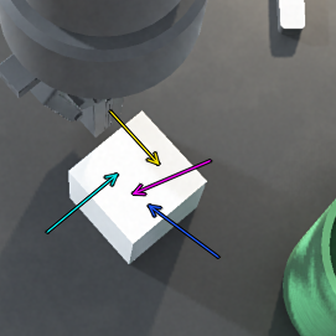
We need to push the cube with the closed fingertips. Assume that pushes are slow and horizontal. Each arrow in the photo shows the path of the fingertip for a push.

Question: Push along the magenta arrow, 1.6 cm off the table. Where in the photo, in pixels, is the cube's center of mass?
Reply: (135, 189)

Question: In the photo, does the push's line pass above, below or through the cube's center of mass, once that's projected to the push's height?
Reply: Through it

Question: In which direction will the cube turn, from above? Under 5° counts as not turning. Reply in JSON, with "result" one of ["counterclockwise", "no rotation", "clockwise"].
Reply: {"result": "no rotation"}
